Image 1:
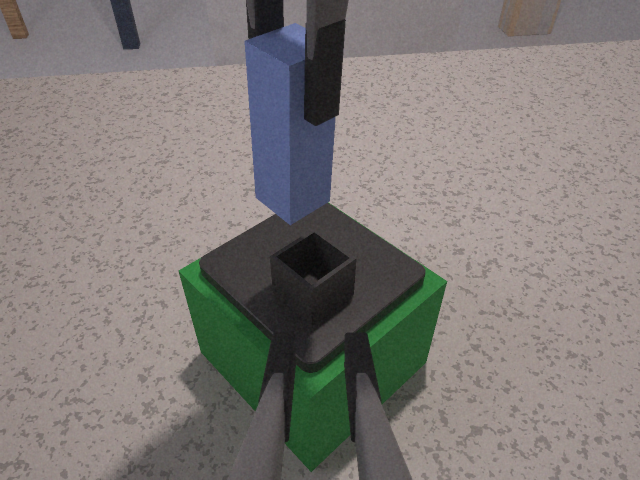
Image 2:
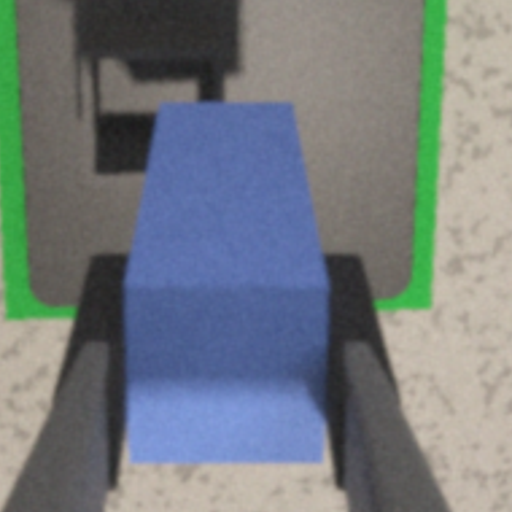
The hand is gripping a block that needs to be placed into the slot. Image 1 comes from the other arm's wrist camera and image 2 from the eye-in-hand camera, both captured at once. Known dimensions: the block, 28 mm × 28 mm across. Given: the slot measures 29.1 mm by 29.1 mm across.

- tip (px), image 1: (292, 199)
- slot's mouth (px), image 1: (313, 257)
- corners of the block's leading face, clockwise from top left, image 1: (255, 197), (295, 176), (329, 201), (290, 225)
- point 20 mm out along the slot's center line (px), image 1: (312, 230)
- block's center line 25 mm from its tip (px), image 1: (292, 161)
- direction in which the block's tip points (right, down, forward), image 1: [-0.04, 0.70, 0.72]
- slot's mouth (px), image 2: (153, 117)
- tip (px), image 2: (226, 164)
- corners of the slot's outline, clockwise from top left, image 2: (91, 60), (213, 58), (213, 172), (95, 174)
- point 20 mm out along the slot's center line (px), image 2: (152, 145)
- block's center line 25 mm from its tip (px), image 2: (226, 209)
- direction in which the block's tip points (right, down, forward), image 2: [0.00, -0.25, 0.97]
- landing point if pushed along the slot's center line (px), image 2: (219, 118)
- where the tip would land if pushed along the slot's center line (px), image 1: (294, 242)
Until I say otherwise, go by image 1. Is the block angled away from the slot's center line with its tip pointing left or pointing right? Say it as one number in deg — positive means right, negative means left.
-2
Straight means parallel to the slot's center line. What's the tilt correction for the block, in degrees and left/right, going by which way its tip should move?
2° right
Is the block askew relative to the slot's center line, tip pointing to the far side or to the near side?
far side
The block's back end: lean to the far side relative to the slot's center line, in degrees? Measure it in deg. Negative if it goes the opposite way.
-2
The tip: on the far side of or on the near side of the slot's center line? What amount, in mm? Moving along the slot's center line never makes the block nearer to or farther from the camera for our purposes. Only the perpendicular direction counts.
12.4 mm to the far side
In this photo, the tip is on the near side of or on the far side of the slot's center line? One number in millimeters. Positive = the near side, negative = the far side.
-12.4
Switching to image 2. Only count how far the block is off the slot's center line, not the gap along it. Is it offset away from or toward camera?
Away
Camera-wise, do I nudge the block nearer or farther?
nearer
